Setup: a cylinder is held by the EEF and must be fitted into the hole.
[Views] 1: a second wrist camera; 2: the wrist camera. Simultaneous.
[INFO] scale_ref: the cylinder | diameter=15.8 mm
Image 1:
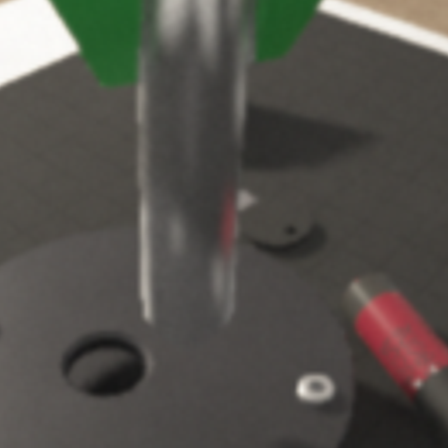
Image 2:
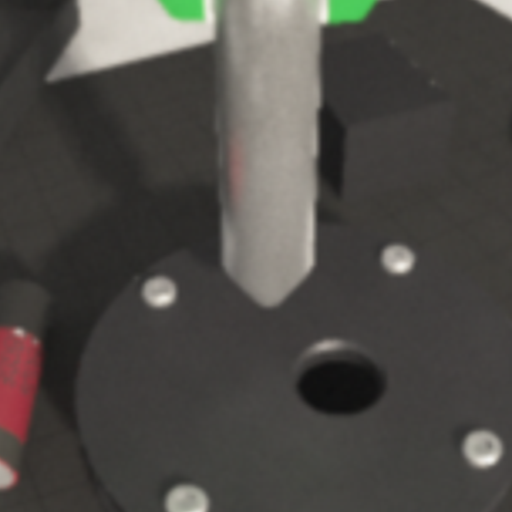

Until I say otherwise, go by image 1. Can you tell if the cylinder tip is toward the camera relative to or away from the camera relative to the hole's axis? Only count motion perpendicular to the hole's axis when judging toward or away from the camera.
toward
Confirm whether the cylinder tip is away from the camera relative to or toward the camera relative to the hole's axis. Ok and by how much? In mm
toward, 7 mm
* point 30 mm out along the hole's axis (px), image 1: [96, 253]
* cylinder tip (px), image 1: [187, 342]
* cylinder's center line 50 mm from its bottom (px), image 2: [267, 66]
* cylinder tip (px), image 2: [267, 295]
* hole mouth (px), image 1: [106, 363]
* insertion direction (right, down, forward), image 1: [0.01, 0.88, 0.47]
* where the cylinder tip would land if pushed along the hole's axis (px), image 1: [187, 384]
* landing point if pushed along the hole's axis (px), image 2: [267, 336]
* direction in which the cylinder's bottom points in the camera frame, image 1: [0.00, 0.88, 0.48]
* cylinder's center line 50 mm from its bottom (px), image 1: [191, 117]
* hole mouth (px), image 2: [339, 377]
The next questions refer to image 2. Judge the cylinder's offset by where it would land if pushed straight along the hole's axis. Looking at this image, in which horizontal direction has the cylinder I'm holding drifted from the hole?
To the left.
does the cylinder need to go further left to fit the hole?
no
